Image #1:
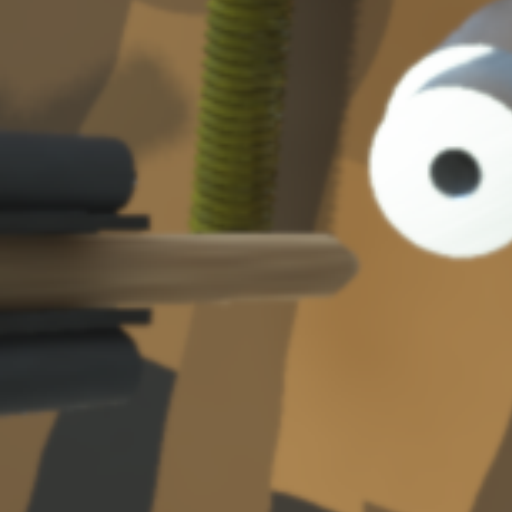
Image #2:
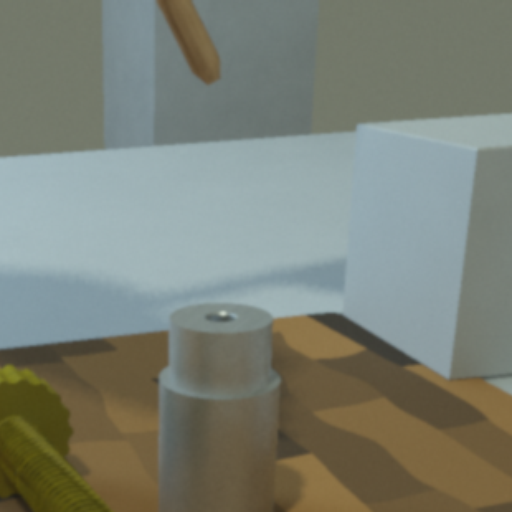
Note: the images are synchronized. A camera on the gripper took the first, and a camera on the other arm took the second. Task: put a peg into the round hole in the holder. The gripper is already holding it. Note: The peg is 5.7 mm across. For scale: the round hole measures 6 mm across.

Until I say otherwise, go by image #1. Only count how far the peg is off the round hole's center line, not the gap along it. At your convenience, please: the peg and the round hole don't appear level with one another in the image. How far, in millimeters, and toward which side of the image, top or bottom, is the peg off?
Toward the top, 4.9 mm
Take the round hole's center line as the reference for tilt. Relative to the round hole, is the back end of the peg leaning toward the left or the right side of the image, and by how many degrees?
Toward the left side, 22 degrees
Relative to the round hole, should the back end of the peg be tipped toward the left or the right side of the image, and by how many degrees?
Toward the right side, 22 degrees
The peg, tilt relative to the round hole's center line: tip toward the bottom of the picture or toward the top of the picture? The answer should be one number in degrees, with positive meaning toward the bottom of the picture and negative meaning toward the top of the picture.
16
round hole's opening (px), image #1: [455, 173]
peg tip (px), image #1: [347, 265]
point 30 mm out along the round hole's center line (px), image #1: [384, 260]
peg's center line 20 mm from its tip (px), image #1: [194, 268]
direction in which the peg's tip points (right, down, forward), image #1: [0.57, -0.04, 0.82]
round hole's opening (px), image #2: [220, 317]
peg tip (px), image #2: [214, 81]
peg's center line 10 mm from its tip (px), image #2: [189, 32]
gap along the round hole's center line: 0.0449 m
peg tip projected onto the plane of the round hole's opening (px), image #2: [208, 310]
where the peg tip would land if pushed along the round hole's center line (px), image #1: [462, 133]
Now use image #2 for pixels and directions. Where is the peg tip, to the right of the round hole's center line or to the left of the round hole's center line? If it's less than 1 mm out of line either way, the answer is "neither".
left
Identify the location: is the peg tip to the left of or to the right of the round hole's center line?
left
